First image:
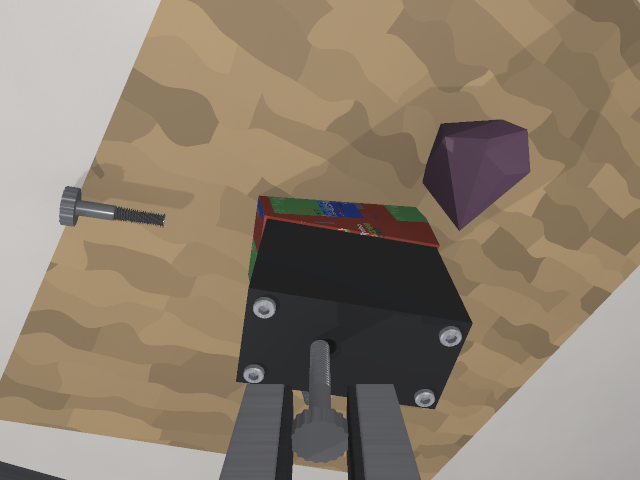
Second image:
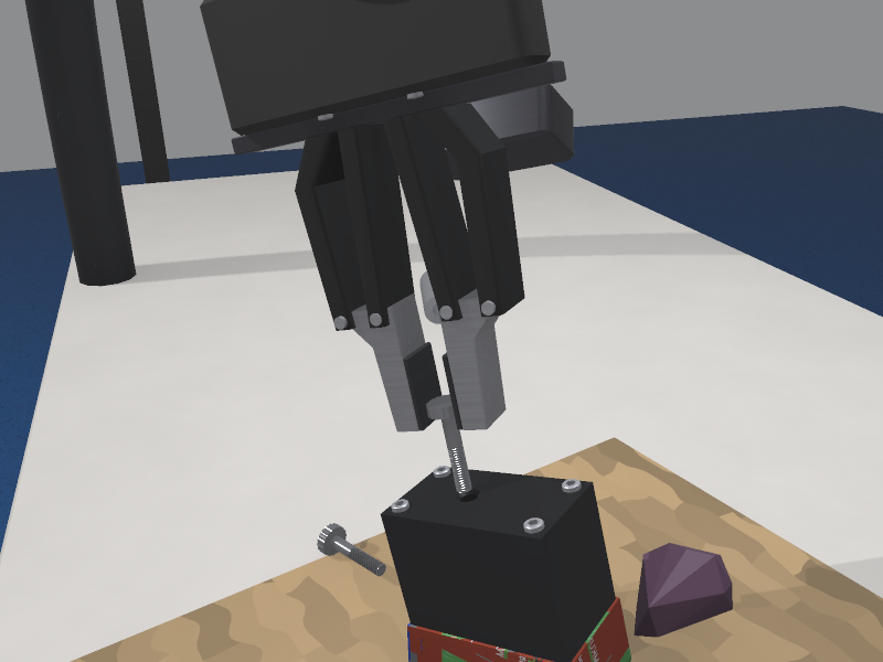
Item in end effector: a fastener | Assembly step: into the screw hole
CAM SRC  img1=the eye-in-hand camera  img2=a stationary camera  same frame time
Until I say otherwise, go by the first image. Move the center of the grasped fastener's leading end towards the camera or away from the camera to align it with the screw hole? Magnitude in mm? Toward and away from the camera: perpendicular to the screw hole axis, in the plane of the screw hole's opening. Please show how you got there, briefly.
The first image: tip at (319, 347), screw hole at (326, 349)
The second image: tip at (464, 489), screw hole at (468, 495)
Let g be the gap along the axis, d the offset away from the first image's camera, and s the offset to the right in the first image
s ≈ -2.1 mm
In the first image it looks -0.8 mm out along the axis: 0.67 g + 0.75 d + 0.01 s = -0.8
In the second image it looks 2.4 mm out along the axis: 0.9 g - 0.39 d - 0.22 s = 2.4
Solving: g = 1.2 mm, d = -2.1 mm
Answer: away, 2.1 mm
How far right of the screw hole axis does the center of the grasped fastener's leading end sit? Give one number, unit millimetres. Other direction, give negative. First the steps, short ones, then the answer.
Tip at (319, 347), screw hole at (326, 349)
Gap along the axis ≈ 1.3 mm
Pushed straight in, it lands at (319, 344)
Its miss has a component of 6.7 px left
Scale that way ≈ 3.19 px/mm
Offset = 6.7 / 3.19 = 2.1 mm
Answer: -2.1
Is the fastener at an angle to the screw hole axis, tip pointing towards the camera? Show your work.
If it were straight, the fastener would be seen about 42° from end-on
It's seen about 39° from end-on
Its tail end leans 42 - 39 = 3° towards the camera, so its tip points away from the camera
Answer: no
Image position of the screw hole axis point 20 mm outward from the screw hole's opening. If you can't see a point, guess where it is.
(327, 399)
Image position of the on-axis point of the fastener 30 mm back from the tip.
(319, 425)
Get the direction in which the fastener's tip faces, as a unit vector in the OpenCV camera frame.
[0.00, -0.43, 0.90]
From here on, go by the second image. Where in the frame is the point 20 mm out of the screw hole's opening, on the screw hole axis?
(456, 446)
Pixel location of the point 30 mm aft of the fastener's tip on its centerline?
(448, 413)
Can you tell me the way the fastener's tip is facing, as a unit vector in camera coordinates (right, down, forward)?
[0.20, 0.95, 0.23]
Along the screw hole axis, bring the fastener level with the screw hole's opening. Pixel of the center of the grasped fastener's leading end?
(465, 492)
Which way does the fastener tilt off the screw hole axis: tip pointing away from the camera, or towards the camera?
towards
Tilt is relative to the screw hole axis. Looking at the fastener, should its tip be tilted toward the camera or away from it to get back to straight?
away
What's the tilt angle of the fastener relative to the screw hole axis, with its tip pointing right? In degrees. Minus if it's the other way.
-1
